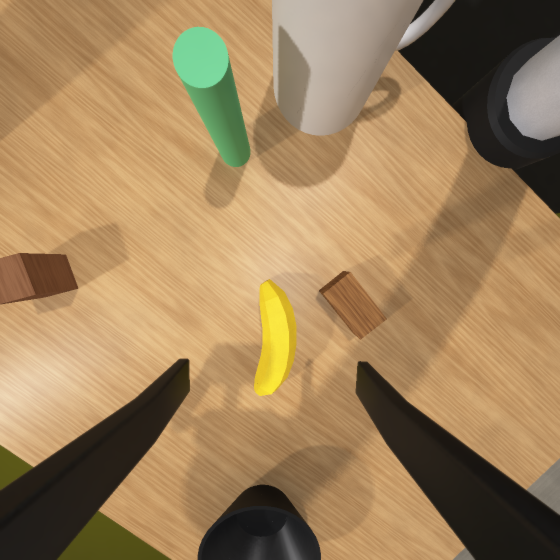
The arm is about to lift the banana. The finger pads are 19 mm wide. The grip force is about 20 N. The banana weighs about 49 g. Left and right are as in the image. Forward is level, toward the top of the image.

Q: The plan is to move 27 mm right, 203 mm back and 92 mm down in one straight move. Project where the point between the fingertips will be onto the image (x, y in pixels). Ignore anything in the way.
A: (299, 502)

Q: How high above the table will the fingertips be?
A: -6 mm

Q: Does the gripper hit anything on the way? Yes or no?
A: Yes

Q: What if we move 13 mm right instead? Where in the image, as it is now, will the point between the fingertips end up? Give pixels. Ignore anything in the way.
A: (297, 376)

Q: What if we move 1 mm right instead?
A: (275, 376)

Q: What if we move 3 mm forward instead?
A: (273, 370)

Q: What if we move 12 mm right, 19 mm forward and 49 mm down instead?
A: (290, 316)

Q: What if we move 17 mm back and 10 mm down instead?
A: (274, 394)

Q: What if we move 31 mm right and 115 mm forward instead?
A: (337, 149)

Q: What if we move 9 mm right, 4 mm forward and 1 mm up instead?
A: (291, 370)

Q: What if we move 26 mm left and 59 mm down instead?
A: (243, 335)
